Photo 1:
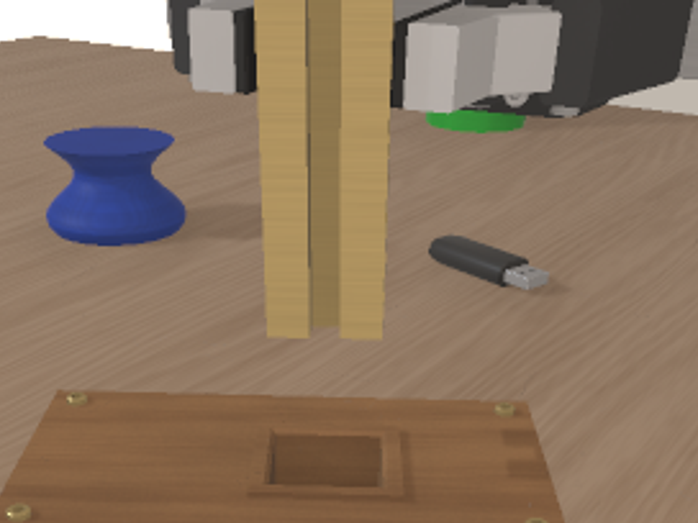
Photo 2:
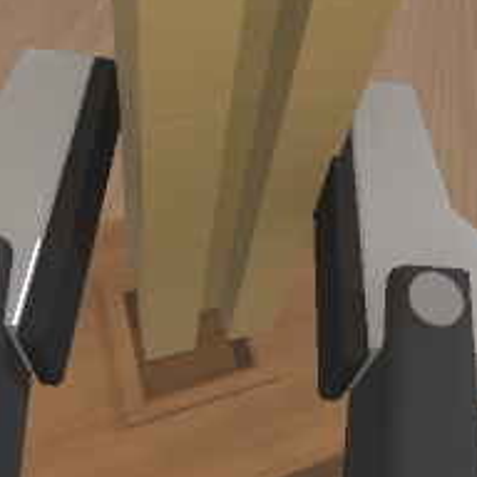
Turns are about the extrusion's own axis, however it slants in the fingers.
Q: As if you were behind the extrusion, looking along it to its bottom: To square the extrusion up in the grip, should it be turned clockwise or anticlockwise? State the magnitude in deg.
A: clockwise, 18 degrees
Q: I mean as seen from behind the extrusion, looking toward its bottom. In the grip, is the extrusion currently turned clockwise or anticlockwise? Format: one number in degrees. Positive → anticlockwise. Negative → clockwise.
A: 18
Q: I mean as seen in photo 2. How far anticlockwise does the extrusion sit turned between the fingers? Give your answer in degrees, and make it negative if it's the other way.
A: 18
